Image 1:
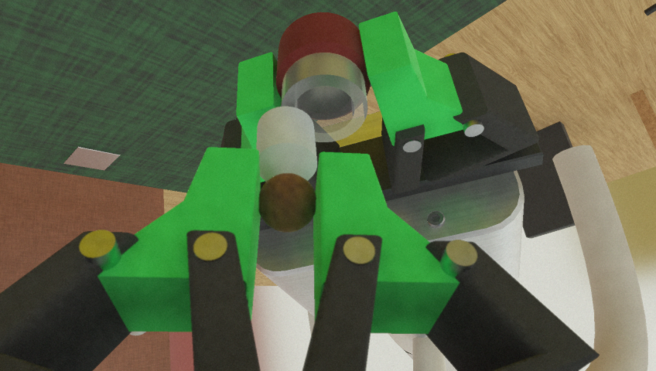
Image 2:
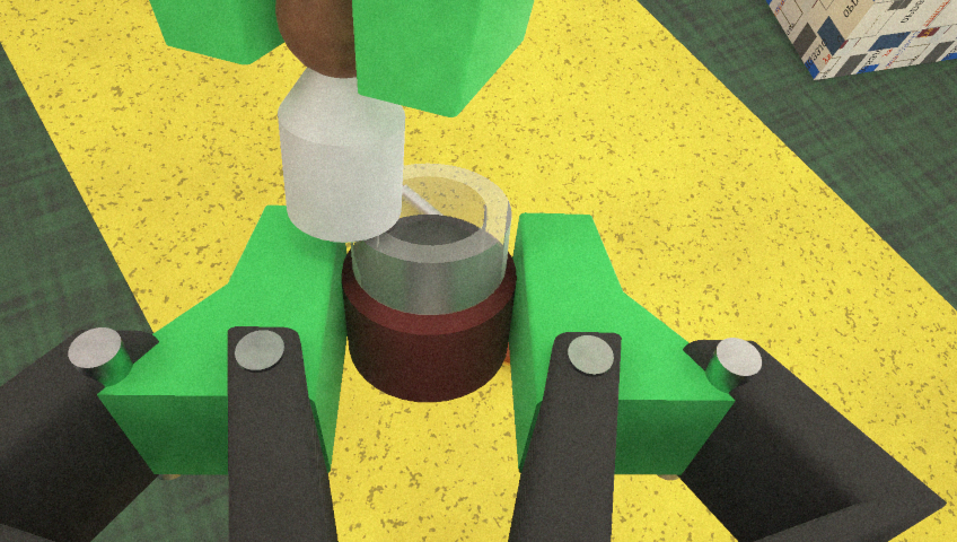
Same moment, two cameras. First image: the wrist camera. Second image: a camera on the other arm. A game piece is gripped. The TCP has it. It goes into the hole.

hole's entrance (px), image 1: (324, 110)
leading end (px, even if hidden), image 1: (285, 127)
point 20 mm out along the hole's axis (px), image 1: (327, 178)
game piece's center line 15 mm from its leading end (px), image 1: (286, 175)
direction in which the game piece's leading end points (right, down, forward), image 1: [-0.08, -0.73, 0.68]
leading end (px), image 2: (345, 209)
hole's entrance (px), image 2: (430, 208)
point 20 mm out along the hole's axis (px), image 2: (432, 41)
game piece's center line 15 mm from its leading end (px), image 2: (342, 87)
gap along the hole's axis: 0 mm
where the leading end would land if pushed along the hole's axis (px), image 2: (345, 213)
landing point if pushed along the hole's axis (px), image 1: (285, 126)
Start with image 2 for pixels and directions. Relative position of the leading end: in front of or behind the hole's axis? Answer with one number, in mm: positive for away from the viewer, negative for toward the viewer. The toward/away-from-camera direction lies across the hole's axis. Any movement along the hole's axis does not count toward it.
0
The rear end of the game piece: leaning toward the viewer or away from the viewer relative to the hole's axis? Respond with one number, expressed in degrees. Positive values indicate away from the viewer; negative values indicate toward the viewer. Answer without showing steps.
0
